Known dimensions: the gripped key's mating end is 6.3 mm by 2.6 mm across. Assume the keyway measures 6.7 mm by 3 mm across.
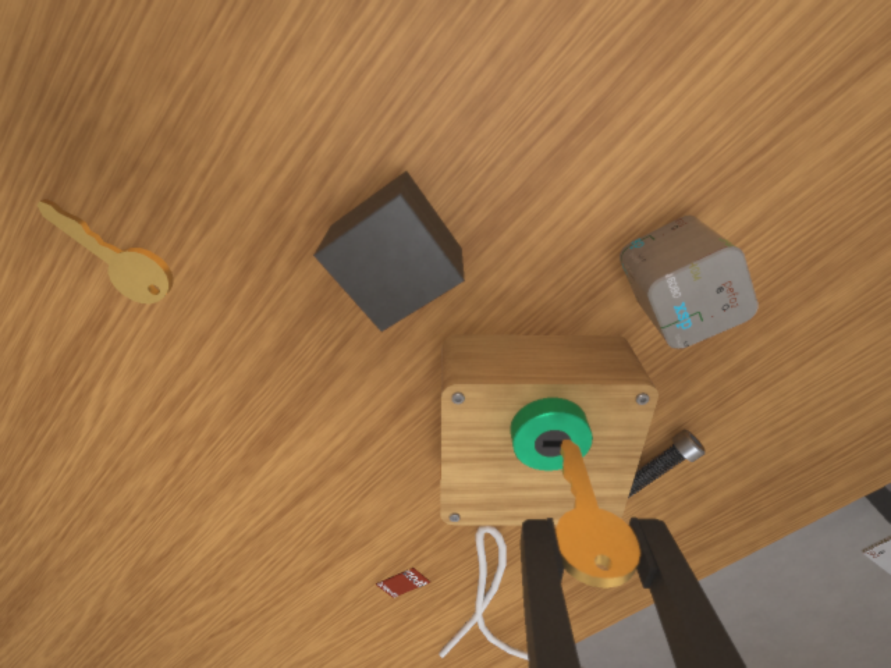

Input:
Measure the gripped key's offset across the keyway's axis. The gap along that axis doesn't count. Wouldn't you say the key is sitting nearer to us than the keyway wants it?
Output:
Yes

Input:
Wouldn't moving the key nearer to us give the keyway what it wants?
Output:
No

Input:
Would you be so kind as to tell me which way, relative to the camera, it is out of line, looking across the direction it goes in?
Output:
Toward the camera

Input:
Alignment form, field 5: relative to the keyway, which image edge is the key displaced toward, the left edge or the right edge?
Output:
Right edge
